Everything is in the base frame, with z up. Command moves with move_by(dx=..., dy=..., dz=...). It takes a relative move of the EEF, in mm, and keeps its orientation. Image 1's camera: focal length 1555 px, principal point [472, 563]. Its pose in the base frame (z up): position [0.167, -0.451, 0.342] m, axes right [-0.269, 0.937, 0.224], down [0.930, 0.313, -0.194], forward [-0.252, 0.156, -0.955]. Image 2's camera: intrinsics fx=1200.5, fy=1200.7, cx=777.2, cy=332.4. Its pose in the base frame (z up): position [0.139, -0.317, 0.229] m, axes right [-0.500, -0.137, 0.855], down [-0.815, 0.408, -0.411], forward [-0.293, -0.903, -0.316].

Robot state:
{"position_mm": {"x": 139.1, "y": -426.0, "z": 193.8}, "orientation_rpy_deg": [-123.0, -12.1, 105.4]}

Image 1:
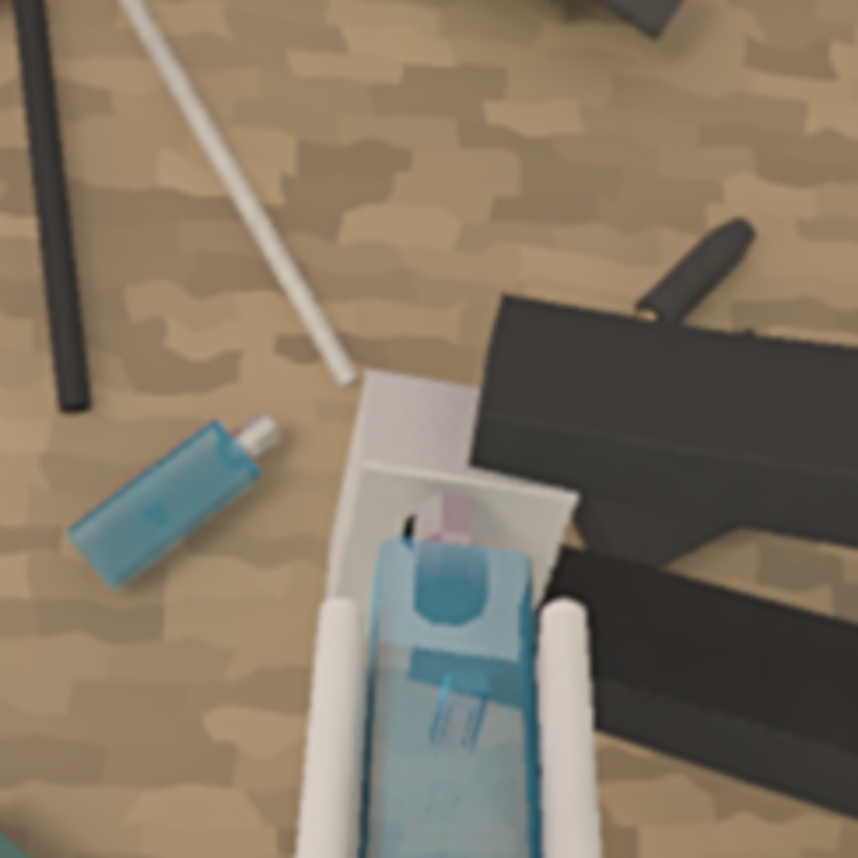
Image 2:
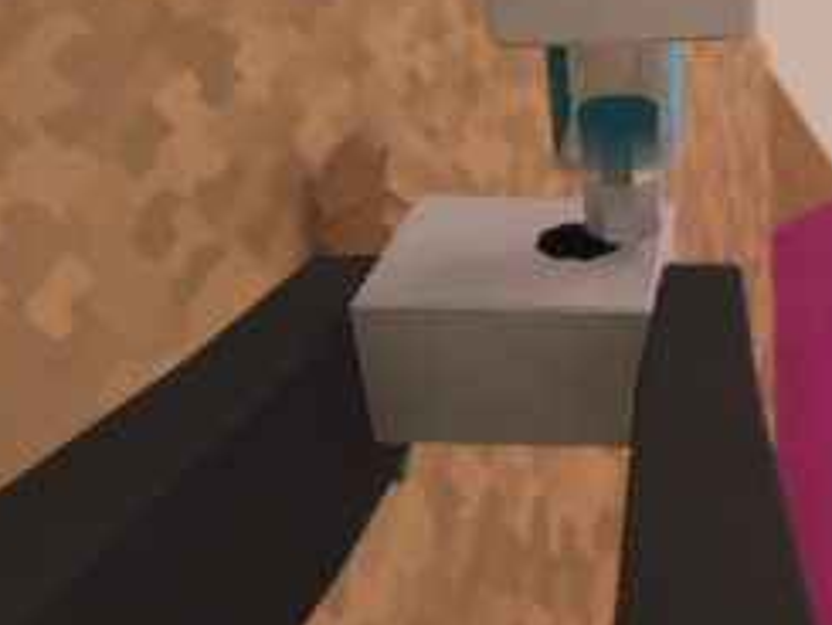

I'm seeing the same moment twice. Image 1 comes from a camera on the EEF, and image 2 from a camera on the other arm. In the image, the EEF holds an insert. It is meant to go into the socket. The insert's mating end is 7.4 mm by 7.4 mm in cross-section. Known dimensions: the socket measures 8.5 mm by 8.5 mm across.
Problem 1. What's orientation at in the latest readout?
[-123.0, -12.1, 105.4]
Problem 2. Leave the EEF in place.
move_by(dx=0.0, dy=0.0, dz=0.0)
